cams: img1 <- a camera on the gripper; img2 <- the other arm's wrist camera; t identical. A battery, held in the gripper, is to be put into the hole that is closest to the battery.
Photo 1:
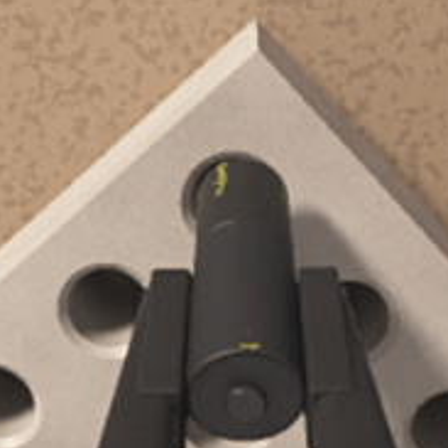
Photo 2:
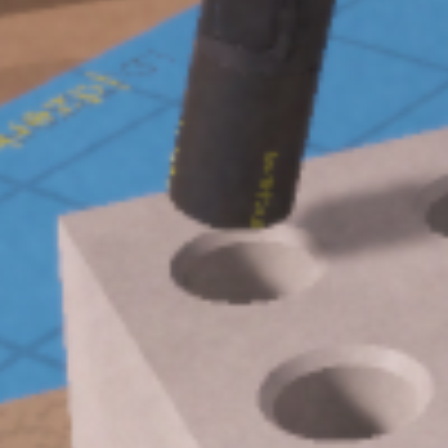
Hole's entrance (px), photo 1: (234, 203)
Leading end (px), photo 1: (243, 198)
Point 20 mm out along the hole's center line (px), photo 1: (232, 240)
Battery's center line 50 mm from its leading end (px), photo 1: (245, 399)
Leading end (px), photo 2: (230, 197)
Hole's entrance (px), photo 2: (250, 262)
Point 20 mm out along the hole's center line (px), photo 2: (242, 98)
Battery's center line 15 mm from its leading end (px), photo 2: (253, 80)
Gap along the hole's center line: 7 mm
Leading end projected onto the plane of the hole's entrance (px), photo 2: (232, 251)
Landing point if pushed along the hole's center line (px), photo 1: (243, 187)

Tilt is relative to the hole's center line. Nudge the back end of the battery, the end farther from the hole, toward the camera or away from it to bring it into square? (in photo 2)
Away from it

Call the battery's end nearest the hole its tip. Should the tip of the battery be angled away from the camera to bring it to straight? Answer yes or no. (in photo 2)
no

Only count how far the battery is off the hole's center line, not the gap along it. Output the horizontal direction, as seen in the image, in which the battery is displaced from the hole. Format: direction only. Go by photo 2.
left

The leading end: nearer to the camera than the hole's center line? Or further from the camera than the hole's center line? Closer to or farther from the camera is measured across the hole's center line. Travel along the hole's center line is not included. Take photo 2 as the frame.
Further

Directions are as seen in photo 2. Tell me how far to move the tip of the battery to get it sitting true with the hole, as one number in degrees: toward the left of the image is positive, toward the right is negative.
-11.8°

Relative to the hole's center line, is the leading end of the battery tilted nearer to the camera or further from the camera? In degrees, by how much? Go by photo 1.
Nearer, 12.6°
